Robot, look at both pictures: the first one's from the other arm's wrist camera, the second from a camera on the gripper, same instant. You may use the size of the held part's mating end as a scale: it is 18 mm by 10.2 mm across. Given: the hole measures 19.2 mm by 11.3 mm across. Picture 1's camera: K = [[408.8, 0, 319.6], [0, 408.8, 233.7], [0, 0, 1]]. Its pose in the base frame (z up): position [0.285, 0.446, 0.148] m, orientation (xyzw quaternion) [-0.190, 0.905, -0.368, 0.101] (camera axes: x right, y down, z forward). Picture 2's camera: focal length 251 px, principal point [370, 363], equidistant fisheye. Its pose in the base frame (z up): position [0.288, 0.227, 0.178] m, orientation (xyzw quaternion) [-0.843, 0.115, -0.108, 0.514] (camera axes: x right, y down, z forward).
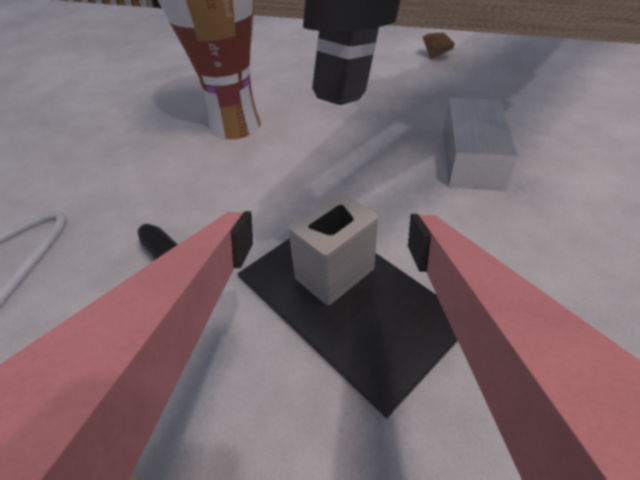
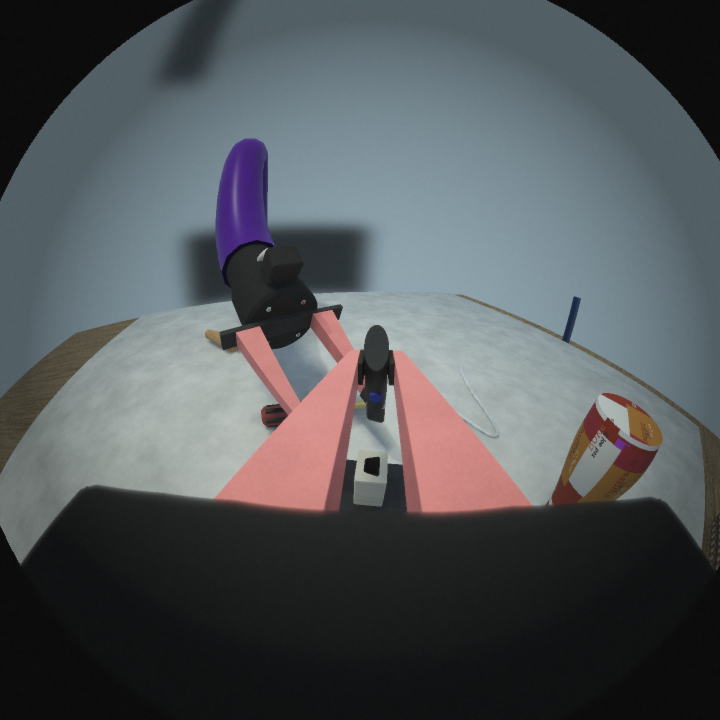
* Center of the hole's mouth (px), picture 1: [333, 221]
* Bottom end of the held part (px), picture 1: [340, 97]
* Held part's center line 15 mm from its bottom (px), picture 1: [349, 47]
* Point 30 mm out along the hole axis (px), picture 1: [331, 158]
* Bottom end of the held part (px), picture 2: [375, 413]
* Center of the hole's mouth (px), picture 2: [371, 465]
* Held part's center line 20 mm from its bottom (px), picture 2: [375, 388]
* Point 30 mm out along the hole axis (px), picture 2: [375, 436]
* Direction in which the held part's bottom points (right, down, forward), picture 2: [0.00, 0.79, 0.61]
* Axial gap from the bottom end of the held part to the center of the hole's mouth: 51.6 mm
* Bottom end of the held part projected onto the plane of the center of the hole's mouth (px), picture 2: [369, 468]
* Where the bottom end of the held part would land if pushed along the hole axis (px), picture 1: [341, 218]
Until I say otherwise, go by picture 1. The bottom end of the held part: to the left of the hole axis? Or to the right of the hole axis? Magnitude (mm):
3.3 mm right
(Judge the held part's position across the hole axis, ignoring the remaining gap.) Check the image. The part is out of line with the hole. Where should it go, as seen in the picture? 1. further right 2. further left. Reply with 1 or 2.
2
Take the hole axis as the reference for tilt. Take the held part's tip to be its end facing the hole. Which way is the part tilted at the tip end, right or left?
Left
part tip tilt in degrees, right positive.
-10
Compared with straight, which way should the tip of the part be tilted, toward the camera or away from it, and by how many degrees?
Away from the camera, 6°
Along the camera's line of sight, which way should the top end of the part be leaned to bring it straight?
Toward the camera
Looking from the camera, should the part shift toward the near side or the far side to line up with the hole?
Near side
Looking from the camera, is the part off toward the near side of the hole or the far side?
Far side
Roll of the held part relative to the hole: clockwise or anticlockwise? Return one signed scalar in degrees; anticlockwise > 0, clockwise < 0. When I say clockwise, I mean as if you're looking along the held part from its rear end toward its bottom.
3
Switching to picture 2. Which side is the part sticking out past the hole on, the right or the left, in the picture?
left
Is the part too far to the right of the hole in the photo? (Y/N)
N
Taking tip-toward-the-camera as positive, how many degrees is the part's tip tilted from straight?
-11 degrees
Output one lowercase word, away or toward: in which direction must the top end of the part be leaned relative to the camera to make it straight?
away
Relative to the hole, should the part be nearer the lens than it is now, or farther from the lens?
Farther
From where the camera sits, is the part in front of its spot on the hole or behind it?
in front
